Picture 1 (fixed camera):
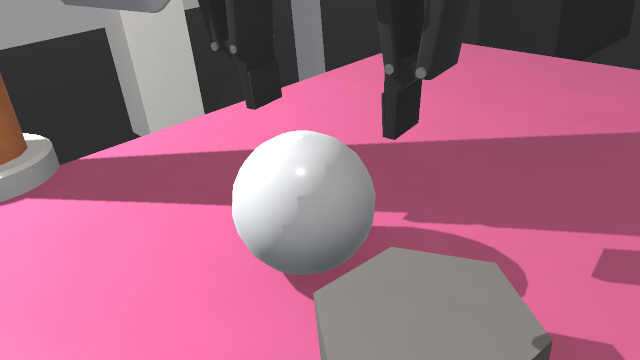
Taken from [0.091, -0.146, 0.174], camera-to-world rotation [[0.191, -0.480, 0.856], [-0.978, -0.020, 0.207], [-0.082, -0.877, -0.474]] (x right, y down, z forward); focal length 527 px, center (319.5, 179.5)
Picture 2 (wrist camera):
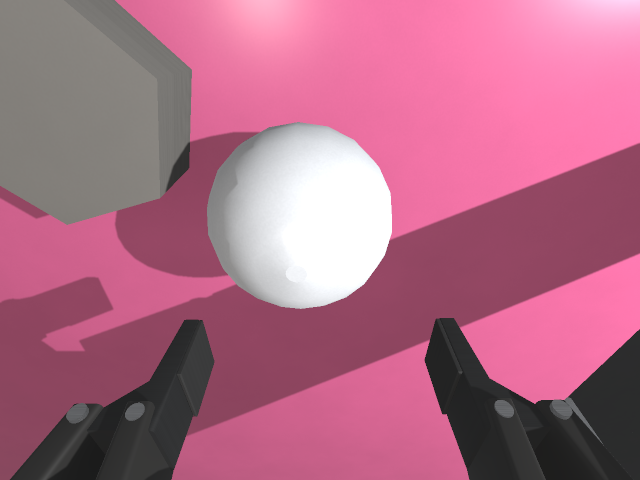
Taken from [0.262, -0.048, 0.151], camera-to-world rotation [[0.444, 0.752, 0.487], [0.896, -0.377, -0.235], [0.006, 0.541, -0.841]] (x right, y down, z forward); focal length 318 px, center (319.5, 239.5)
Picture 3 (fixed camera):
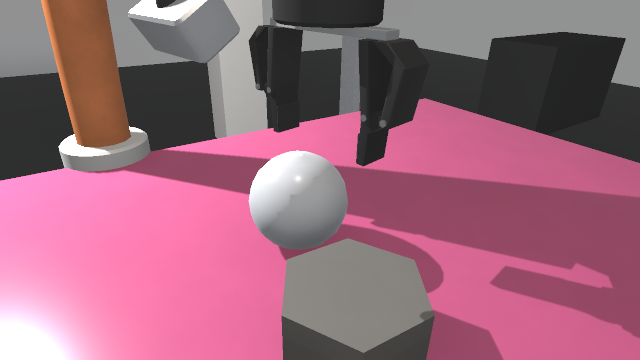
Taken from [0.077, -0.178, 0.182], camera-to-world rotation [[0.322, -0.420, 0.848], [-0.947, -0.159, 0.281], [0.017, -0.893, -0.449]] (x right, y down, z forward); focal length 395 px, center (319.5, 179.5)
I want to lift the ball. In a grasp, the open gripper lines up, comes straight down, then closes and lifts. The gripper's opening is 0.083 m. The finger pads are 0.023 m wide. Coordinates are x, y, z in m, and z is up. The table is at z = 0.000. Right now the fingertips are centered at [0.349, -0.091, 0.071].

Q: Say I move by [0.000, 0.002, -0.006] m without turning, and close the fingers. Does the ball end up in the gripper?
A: No
